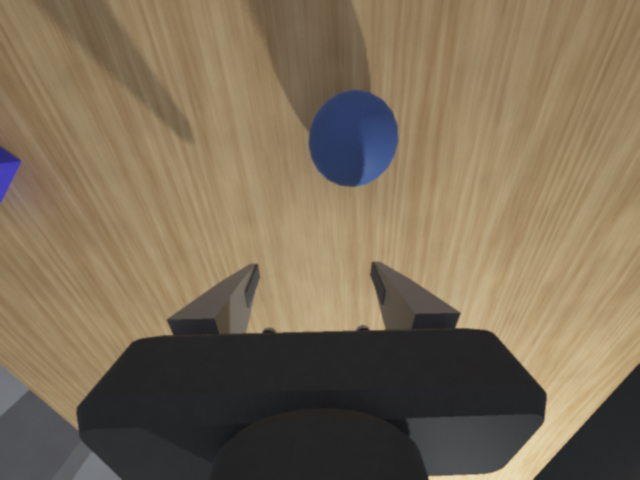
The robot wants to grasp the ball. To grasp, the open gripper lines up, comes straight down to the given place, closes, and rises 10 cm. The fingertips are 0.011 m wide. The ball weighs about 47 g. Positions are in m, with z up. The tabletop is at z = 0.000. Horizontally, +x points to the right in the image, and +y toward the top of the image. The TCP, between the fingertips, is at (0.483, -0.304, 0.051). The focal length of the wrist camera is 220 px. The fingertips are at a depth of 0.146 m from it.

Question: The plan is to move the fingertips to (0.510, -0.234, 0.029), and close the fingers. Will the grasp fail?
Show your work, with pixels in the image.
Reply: Open fingertips: (298, 153) and (418, 153)
Their height above the table: 0.029 m
Way in: clear.
The fingers overlap it by 0.024 m from their tips.
Width at the pads: 0.052 m
Once gripped, the pads press on it about 10° from head-on.
Weight: about 47 g
Center of mass: (352, 142), 0.006 m horizontally from the middle of where it's gripped
The pads can hold that.
Answer: No.

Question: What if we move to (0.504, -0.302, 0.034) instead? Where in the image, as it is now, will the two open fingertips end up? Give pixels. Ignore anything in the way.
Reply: (293, 253) and (393, 252)

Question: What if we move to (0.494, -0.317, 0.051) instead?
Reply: (277, 285) and (384, 283)

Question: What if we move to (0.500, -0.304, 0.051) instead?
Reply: (285, 270) and (395, 268)

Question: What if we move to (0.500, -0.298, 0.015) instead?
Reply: (289, 237) and (381, 236)

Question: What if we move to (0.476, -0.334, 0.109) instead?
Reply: (227, 390) and (378, 385)

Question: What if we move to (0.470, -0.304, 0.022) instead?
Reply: (250, 248) and (345, 247)
